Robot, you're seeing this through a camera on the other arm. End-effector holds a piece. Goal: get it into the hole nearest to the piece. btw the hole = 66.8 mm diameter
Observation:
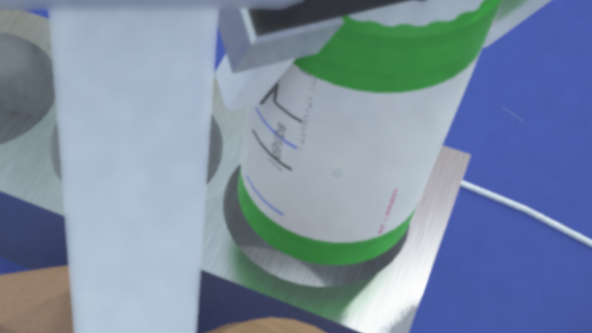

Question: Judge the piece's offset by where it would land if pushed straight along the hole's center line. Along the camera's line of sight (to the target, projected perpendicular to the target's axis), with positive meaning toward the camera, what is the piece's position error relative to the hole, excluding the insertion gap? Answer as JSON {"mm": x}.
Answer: {"mm": 2.7}
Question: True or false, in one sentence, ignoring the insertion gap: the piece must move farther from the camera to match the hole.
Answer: True, it must move farther from the camera.
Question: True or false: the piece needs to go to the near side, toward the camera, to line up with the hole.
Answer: False
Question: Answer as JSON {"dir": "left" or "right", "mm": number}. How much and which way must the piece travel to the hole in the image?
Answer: {"dir": "left", "mm": 1.8}
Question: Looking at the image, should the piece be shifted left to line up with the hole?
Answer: Yes
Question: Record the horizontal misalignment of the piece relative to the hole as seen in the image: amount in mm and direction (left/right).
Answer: 1.8 mm right
